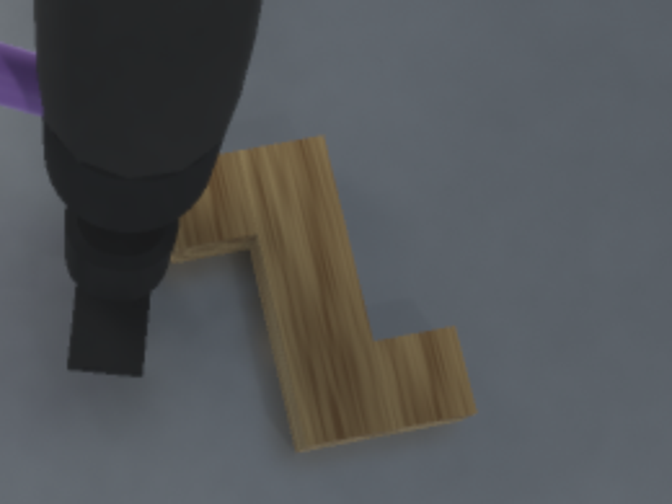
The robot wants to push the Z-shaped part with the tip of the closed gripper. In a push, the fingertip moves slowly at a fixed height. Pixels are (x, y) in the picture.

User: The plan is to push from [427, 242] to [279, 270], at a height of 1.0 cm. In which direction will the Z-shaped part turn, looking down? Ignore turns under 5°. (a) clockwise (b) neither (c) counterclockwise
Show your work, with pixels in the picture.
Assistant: In the picture, it goes mostly left.
The center of mass is at [309, 293].
The push's line passes above the center of mass.
Pushing left, above the center of mass, turns it counterclockwise.
Answer: c
